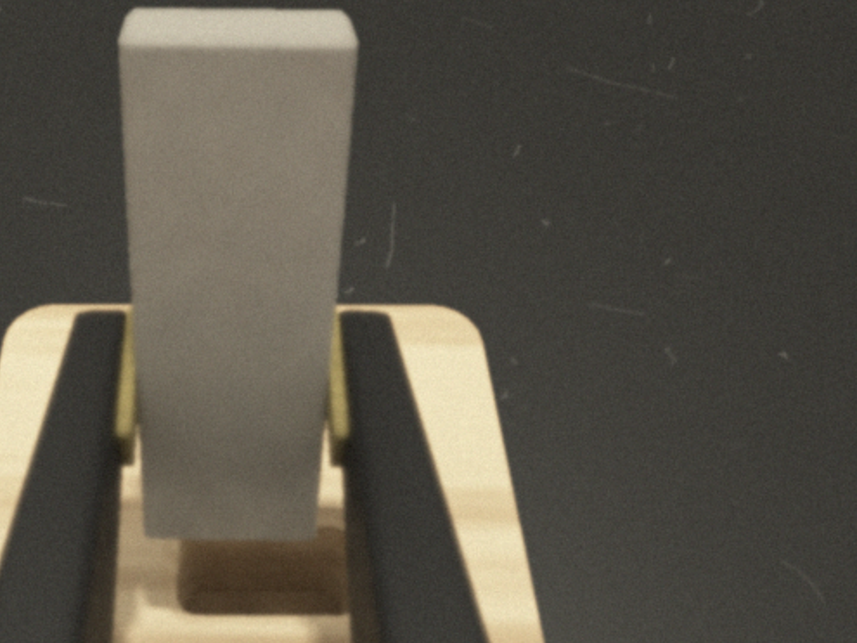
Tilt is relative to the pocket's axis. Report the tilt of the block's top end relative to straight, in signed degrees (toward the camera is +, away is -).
-17°
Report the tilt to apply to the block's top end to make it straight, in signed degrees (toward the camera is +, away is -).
+17°
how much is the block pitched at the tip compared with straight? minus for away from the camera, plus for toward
+17°
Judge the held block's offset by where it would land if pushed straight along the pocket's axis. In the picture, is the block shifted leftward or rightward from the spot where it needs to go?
It's shifted leftward.
